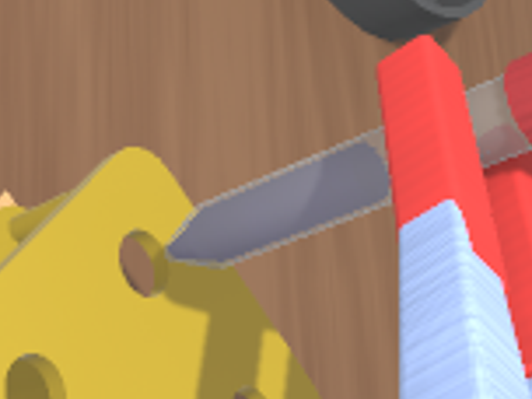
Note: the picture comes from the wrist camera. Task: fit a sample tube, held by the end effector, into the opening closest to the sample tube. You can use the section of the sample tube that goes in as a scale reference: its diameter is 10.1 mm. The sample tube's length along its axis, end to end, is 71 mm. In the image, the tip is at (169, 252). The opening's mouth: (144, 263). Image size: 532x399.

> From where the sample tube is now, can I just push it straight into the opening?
No. Move the sample tube 0.8 mm further from the camera. Then slide it straight in.

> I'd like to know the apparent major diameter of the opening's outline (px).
70 px

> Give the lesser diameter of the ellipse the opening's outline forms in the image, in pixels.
47 px

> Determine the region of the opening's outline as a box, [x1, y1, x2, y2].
[118, 229, 169, 297]

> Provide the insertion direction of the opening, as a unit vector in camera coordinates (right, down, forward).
[-0.74, 0.38, 0.55]

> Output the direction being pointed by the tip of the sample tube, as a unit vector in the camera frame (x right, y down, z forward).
[-0.74, 0.38, 0.55]

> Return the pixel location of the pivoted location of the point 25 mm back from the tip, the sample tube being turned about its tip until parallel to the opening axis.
(291, 203)

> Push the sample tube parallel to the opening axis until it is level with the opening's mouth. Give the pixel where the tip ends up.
(141, 264)
